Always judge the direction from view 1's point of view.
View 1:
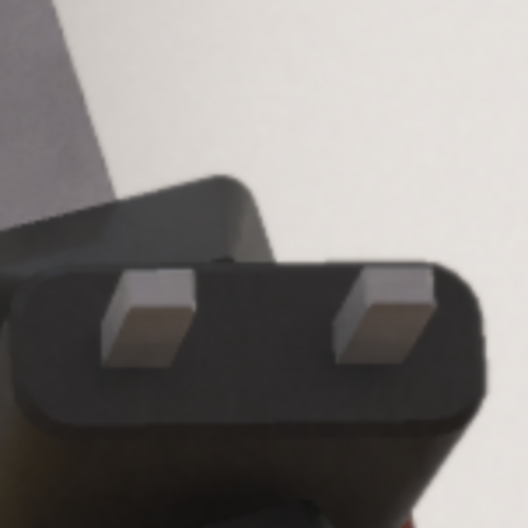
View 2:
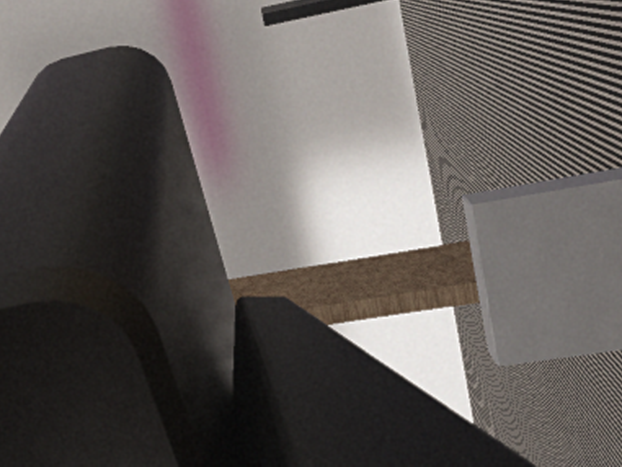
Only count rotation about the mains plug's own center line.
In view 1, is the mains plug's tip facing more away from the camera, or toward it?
toward

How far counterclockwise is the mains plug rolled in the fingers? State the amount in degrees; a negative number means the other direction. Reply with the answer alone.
-14
